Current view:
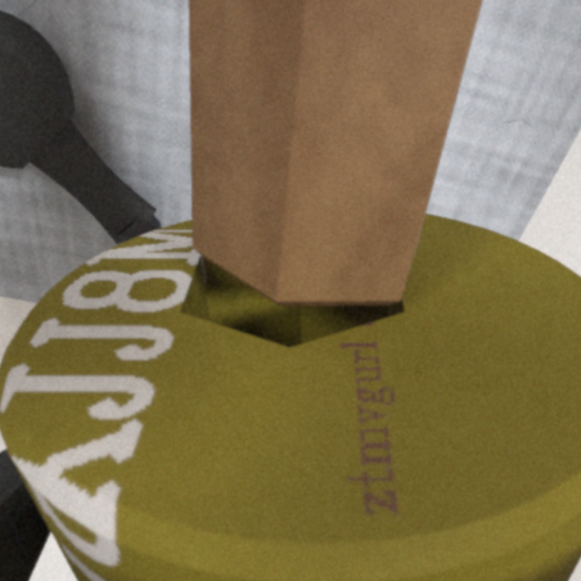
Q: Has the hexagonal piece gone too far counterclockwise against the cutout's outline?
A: No

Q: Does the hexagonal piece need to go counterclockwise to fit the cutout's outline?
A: Yes

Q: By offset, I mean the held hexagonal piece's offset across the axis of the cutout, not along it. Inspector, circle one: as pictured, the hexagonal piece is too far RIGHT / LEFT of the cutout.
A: Right

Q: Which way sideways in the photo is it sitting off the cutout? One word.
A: right

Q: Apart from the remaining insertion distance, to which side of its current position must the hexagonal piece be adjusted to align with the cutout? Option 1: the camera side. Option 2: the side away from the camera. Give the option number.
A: 1

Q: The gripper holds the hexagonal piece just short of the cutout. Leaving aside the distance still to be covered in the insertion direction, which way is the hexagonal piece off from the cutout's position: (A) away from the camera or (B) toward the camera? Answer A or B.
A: A

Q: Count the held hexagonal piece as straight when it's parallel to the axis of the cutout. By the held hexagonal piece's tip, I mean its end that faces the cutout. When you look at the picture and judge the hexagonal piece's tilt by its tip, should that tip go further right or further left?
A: The tip should go further right.
